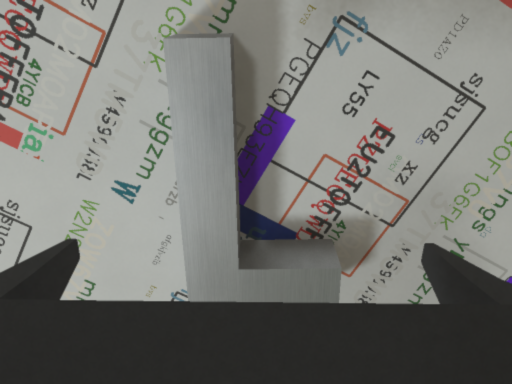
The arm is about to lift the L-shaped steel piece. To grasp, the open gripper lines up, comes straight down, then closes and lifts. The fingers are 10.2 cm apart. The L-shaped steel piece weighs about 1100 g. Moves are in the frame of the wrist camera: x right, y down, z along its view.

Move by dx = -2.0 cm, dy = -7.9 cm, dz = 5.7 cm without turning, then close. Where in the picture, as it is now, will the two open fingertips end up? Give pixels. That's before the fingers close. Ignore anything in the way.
(87, 46) and (325, 49)

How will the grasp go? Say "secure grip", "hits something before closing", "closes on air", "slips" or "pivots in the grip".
pivots in the grip
